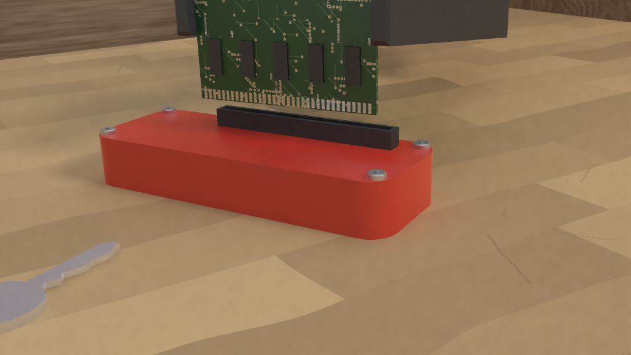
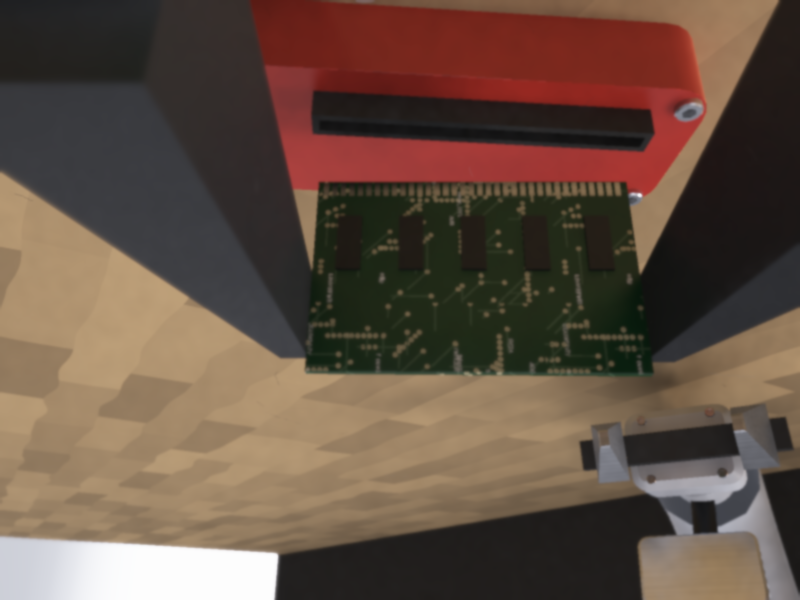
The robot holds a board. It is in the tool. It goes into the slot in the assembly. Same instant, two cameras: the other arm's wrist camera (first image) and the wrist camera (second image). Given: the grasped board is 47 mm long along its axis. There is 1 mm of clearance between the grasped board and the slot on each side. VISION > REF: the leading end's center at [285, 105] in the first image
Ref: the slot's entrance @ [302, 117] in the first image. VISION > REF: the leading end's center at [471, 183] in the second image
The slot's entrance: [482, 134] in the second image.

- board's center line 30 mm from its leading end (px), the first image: [281, 23]
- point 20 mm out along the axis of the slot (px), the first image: [300, 65]
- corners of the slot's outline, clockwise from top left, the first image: [221, 108], [227, 106], [393, 127], [389, 130]
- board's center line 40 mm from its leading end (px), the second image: [476, 341]
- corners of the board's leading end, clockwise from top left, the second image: [325, 181], [620, 181], [618, 185], [325, 184]
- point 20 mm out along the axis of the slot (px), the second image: [485, 208]
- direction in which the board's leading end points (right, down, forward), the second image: [0.01, -0.91, 0.41]
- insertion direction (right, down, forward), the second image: [0.02, -0.91, 0.42]
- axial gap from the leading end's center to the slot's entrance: 6.6 mm
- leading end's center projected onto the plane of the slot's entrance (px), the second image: [470, 160]
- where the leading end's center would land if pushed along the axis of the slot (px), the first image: [286, 123]
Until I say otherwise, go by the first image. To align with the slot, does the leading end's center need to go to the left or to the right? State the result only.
right
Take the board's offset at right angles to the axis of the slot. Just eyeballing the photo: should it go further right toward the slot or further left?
It should go further right.
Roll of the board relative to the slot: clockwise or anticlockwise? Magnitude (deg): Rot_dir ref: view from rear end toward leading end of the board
anticlockwise, 5 deg
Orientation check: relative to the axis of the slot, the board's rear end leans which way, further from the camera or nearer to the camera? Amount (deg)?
nearer, 1 deg
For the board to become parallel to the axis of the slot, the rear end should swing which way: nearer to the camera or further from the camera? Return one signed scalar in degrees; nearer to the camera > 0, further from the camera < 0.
-1
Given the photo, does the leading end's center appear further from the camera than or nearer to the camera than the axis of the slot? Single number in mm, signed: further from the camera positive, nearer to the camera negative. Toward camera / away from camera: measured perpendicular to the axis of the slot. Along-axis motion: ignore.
-7.7
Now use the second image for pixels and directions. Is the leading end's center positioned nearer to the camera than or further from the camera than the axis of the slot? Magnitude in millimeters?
further, 9.5 mm
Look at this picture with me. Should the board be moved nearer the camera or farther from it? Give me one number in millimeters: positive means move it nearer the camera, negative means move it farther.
+9.5 mm
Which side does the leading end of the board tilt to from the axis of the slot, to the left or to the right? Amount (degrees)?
0 deg
